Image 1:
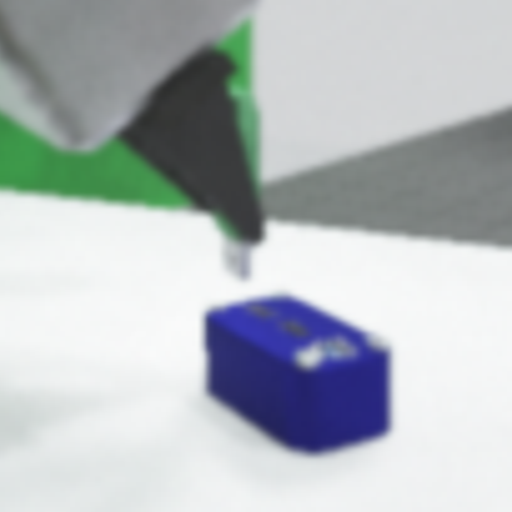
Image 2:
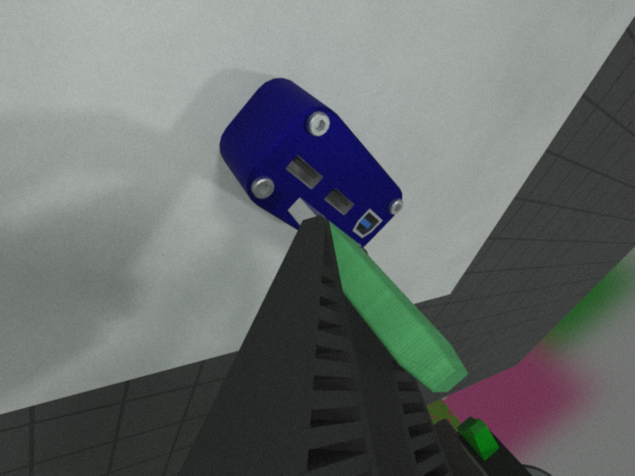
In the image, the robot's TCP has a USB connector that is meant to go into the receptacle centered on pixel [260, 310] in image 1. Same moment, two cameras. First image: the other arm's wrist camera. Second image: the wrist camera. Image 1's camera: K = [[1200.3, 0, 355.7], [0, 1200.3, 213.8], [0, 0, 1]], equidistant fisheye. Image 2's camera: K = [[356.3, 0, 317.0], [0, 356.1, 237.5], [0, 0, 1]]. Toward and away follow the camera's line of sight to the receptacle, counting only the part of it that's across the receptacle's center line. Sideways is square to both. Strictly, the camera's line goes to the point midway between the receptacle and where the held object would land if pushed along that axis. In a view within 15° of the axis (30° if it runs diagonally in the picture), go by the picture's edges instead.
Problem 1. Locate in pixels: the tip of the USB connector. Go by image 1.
[236, 276]
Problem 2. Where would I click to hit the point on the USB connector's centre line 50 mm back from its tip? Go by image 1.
[236, 98]
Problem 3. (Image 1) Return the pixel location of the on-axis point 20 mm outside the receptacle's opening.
[258, 242]
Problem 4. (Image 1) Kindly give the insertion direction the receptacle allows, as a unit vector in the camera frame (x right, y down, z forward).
[0.00, 0.97, 0.24]
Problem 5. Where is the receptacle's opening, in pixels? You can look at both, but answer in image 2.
[305, 173]
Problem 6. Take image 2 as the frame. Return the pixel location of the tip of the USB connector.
[306, 212]
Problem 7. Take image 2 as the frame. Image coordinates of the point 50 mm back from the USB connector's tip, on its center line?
[444, 373]
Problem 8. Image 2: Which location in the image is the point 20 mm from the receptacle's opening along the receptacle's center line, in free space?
[342, 212]
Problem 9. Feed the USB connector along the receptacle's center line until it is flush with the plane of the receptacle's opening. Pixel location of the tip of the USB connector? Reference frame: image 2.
[287, 191]
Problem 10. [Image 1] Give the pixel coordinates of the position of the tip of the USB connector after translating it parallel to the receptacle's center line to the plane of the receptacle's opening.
[237, 314]
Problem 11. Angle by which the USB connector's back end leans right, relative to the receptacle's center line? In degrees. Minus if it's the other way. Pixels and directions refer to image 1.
1
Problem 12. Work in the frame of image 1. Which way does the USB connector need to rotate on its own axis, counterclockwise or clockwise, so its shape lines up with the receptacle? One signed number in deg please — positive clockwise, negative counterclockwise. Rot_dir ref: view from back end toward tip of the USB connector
-2
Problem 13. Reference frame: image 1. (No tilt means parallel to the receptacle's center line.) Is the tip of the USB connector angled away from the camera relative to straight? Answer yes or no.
yes
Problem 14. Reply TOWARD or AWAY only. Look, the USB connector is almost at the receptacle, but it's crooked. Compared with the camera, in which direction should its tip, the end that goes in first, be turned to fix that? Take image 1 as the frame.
TOWARD
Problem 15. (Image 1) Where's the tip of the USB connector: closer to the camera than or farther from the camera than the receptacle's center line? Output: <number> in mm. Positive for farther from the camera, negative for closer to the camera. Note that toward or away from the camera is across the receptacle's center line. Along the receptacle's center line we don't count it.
-3.1
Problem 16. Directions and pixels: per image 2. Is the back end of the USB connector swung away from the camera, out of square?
Yes
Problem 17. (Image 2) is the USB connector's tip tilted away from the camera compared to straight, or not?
no
